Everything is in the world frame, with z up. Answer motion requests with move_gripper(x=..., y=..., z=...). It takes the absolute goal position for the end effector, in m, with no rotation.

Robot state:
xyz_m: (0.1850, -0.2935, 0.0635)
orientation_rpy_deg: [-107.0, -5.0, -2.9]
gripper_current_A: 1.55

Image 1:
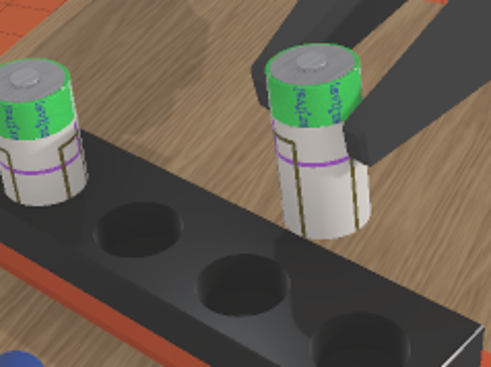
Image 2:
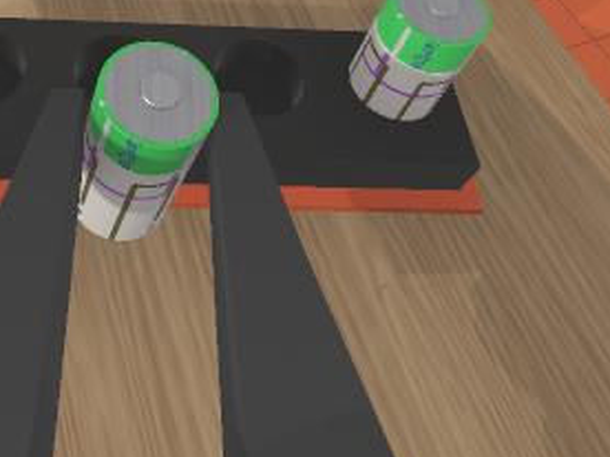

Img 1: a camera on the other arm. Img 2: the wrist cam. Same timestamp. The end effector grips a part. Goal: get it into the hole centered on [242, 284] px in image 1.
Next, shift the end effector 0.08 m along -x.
move_gripper(x=0.1050, y=-0.2935, z=0.0635)
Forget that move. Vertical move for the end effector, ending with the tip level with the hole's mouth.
move_gripper(x=0.1850, y=-0.2935, z=0.0622)
